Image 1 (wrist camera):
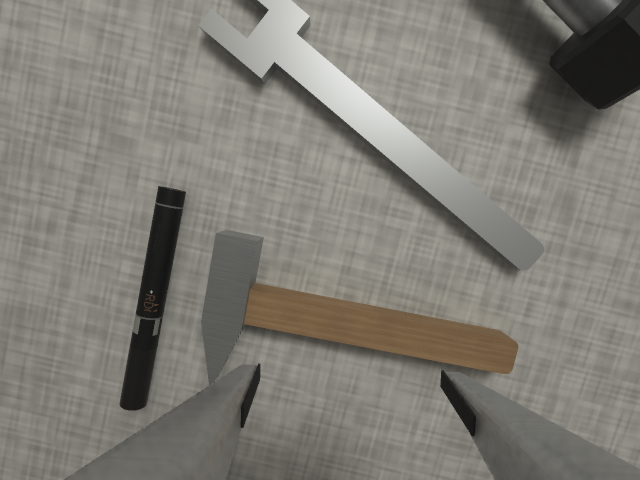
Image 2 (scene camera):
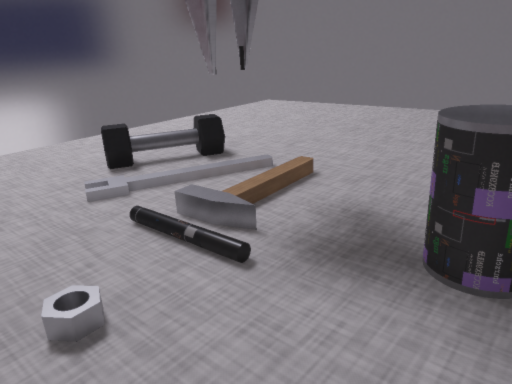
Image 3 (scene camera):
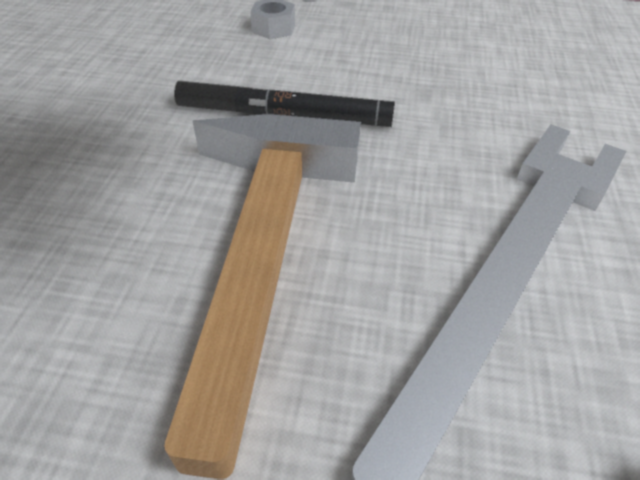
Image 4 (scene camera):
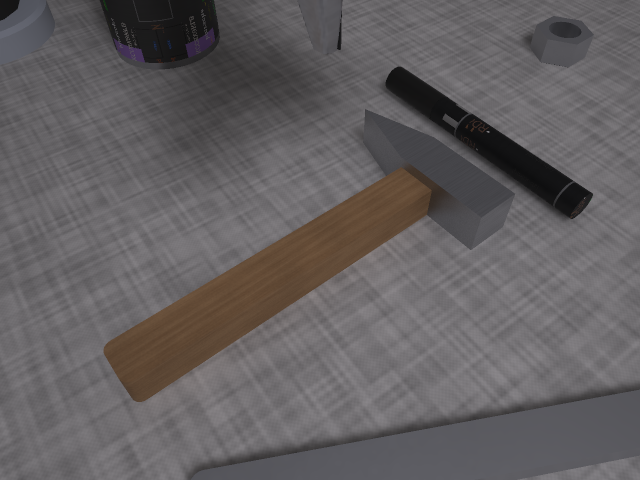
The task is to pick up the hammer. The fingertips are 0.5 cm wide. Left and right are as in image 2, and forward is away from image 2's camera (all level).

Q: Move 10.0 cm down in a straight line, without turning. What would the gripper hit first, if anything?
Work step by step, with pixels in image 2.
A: Path of the gripper's tip: [229, 72] to [235, 166]
Height above the table: 13.2 cm to 3.2 cm
Nothing is in the way.
Answer: Nothing
